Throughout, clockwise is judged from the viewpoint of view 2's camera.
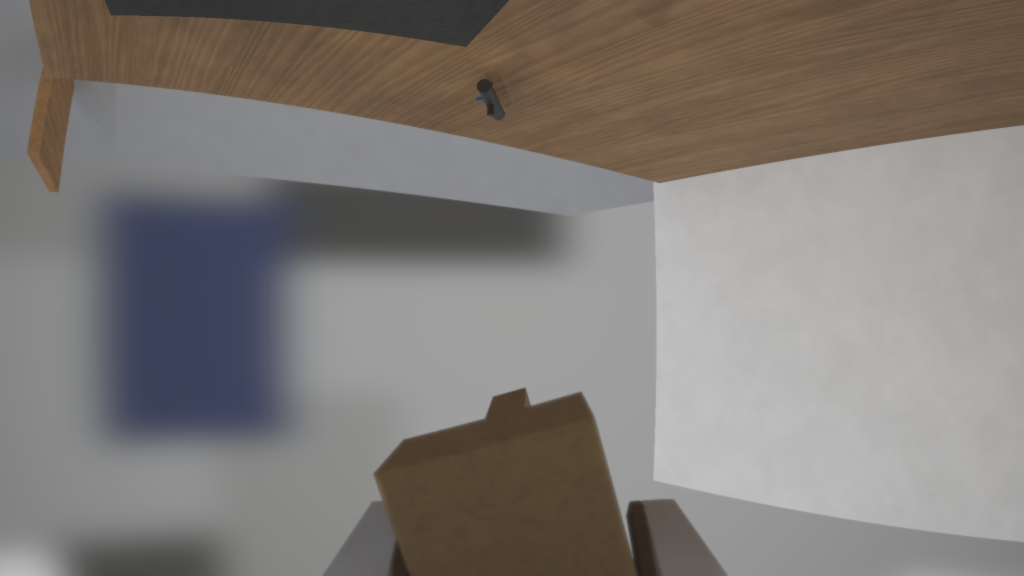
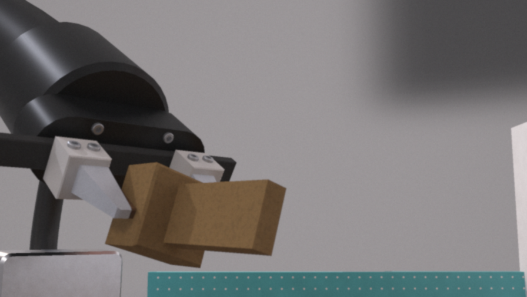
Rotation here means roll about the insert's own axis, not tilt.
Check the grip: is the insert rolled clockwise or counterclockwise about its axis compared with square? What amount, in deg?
15.9 degrees clockwise
